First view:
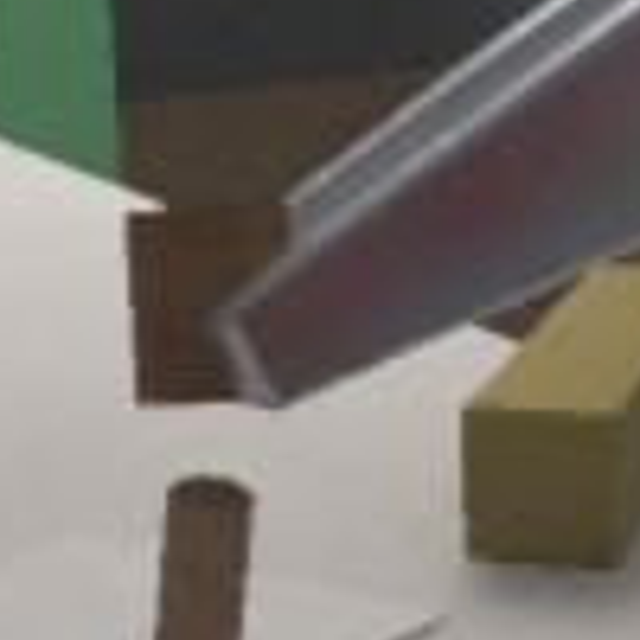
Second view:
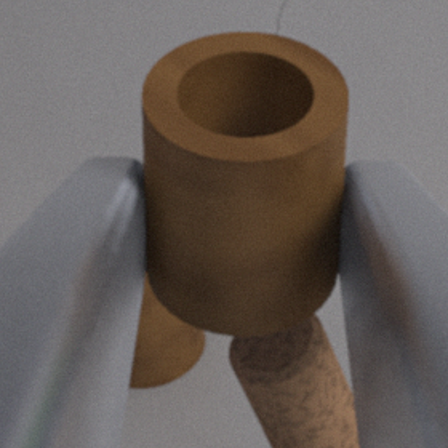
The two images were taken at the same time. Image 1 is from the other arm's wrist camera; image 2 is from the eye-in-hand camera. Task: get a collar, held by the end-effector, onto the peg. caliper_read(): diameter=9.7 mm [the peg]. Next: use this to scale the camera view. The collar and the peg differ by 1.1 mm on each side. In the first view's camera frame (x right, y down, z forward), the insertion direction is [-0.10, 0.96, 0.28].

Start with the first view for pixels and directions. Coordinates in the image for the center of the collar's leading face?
(218, 399)

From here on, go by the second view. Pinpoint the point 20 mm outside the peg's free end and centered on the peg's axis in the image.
(207, 197)

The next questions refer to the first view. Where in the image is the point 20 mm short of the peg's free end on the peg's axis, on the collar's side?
(227, 314)

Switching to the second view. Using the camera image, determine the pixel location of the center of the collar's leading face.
(242, 267)

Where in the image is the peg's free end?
(273, 338)

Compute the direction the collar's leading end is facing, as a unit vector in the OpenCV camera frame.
[-0.03, 0.83, 0.56]

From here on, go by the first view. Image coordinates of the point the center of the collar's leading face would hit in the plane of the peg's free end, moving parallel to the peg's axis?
(210, 487)

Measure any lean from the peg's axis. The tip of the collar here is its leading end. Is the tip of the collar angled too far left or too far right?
Too far right

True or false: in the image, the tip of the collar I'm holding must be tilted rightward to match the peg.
False

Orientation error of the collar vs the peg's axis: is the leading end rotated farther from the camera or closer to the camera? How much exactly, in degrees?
closer, 16 deg

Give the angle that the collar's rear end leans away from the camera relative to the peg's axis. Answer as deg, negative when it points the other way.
16

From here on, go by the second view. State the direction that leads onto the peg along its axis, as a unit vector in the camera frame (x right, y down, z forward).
[0.29, 0.76, 0.58]

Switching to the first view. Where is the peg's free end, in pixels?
(211, 488)

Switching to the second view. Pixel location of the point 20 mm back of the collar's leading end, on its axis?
(245, 99)

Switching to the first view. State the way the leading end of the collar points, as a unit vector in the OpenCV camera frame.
[0.07, 1.00, 0.00]

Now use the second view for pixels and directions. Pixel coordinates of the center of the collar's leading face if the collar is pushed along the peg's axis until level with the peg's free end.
(275, 337)

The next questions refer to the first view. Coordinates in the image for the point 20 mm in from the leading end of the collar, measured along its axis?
(206, 215)
